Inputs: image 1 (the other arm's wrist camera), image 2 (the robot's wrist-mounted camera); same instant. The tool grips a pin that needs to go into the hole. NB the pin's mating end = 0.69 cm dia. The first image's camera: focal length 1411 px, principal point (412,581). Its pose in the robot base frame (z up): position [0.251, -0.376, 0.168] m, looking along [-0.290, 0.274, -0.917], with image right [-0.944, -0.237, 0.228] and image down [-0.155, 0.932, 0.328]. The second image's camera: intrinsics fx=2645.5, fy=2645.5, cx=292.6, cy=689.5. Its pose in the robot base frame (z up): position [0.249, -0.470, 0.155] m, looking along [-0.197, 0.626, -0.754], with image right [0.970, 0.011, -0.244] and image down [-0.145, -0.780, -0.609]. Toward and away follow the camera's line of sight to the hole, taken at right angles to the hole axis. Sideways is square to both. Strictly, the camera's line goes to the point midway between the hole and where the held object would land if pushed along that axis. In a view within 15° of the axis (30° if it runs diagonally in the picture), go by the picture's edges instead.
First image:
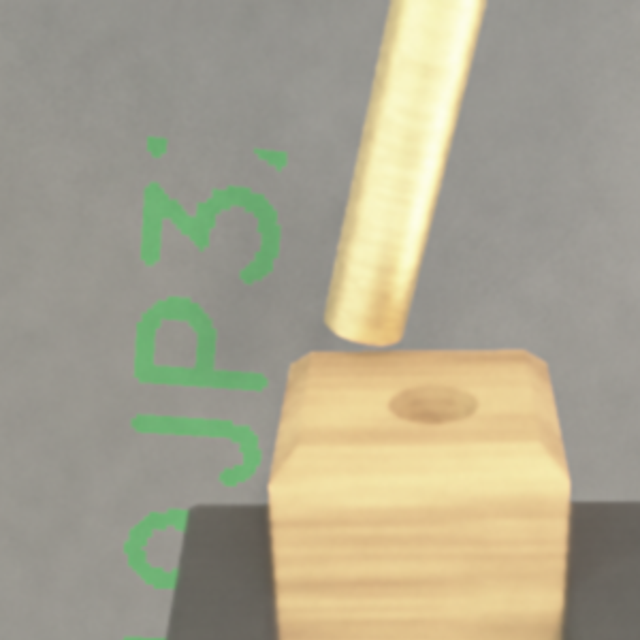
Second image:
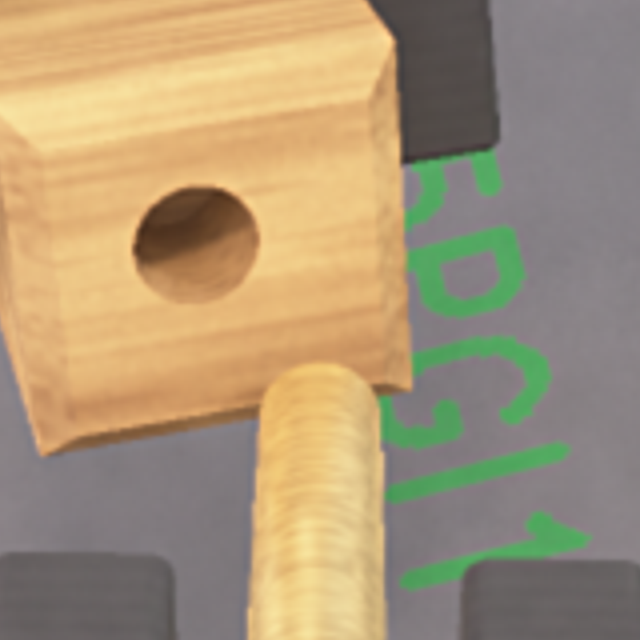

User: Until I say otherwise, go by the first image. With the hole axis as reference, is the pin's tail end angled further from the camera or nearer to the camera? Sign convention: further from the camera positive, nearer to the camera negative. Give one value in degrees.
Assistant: -3
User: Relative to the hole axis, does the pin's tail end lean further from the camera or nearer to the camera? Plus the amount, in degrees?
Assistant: nearer, 3°
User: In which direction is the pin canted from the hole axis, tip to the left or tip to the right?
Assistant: left
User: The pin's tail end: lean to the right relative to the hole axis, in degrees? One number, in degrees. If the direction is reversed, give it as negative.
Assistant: 14
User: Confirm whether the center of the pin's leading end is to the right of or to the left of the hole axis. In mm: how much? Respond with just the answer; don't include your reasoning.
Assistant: left, 5.6 mm
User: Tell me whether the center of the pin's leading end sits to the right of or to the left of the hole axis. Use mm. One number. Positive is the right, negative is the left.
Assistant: -5.6
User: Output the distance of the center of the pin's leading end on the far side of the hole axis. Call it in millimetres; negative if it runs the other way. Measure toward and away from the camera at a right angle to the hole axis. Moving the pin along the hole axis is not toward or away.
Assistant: 11.0
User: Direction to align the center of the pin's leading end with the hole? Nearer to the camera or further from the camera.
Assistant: nearer
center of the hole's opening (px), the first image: (433,404)
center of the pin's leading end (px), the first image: (363,325)
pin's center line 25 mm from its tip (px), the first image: (432,27)
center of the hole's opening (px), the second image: (196,245)
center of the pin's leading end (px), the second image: (319,417)
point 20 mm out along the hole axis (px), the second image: (274,414)
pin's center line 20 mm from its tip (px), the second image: (317,594)
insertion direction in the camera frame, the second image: [-0.22, -0.55, 0.80]
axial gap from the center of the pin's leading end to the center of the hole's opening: 2.3 mm
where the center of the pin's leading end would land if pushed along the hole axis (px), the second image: (310,398)
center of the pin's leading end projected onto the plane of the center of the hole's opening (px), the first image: (364,350)
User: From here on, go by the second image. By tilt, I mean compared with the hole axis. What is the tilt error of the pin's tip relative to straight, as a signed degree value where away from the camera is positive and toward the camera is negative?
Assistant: +7°
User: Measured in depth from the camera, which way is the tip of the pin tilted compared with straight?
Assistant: Away from the camera
